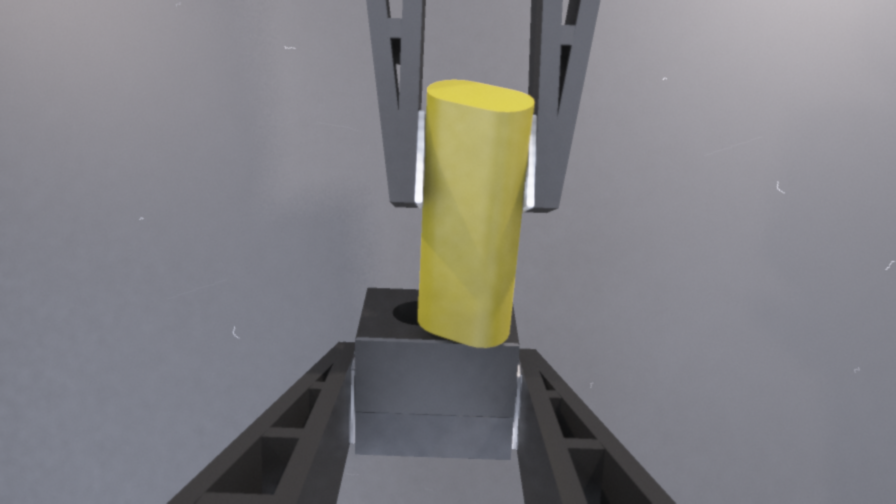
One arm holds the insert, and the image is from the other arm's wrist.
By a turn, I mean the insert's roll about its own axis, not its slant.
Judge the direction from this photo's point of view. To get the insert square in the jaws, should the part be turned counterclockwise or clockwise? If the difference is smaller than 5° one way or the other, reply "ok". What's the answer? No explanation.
counterclockwise

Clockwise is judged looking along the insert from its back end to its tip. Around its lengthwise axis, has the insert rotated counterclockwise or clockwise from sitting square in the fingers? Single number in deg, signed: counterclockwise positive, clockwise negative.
-26

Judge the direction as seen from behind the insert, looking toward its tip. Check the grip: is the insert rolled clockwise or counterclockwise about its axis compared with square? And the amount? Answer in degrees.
26° clockwise

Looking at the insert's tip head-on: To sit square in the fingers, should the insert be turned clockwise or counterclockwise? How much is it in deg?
26° clockwise
